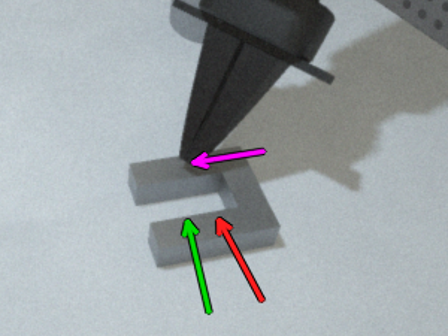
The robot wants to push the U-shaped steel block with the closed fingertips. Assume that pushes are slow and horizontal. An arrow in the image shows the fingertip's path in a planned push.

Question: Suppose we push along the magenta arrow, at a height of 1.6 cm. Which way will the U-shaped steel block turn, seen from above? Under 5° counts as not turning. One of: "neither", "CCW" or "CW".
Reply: CCW
